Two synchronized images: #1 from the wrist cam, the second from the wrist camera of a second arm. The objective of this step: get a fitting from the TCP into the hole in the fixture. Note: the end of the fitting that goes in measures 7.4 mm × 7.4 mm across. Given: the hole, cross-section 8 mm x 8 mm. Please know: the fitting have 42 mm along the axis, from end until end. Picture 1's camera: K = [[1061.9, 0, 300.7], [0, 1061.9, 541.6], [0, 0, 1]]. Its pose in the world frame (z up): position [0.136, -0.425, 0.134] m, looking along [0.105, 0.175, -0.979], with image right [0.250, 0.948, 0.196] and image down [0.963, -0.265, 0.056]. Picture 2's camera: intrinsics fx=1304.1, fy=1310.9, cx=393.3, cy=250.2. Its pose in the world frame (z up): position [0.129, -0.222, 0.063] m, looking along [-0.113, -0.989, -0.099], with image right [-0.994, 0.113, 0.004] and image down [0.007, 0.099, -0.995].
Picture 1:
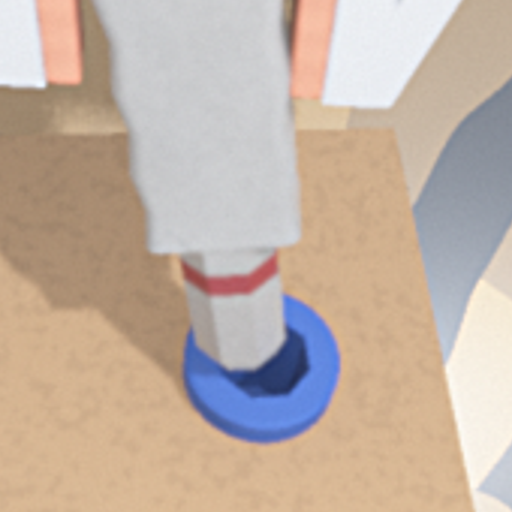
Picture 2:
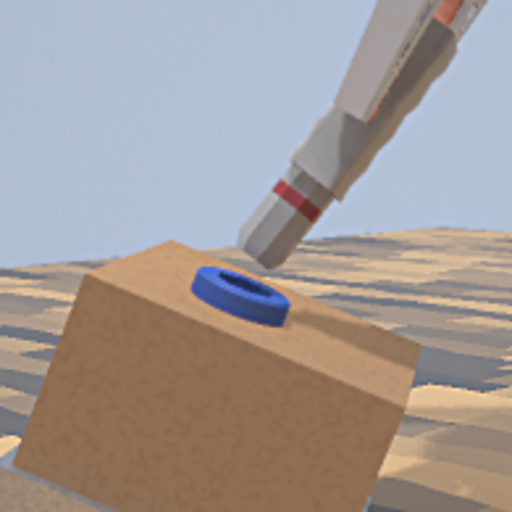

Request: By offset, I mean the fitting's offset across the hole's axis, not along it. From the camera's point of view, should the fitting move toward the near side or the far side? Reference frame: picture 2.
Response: Toward the near side.

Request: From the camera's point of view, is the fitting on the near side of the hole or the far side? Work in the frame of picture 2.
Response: The far side.

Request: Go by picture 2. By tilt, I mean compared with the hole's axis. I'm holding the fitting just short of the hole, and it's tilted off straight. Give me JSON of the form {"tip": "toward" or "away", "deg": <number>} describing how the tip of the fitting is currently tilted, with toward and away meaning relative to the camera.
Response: {"tip": "toward", "deg": 8}

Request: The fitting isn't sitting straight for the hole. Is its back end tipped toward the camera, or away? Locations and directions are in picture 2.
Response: Away

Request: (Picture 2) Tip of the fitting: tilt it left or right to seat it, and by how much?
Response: Right by 17°
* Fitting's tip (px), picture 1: x=242, y=344
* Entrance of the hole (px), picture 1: x=263, y=355
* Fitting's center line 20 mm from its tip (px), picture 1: x=214, y=143
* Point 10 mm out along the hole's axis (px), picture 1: x=278, y=295
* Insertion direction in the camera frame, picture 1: [-0.15, 0.32, 0.93]
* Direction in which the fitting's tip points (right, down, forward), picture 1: [0.05, 0.55, 0.84]
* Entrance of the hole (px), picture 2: x=245, y=284
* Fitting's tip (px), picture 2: x=252, y=257
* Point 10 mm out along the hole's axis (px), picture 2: x=271, y=219
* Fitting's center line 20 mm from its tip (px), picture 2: x=339, y=148
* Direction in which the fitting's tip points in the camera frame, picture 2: [-0.62, 0.78, -0.04]
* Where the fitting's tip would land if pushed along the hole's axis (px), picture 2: x=243, y=280
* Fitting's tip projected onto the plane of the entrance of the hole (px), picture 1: x=238, y=364
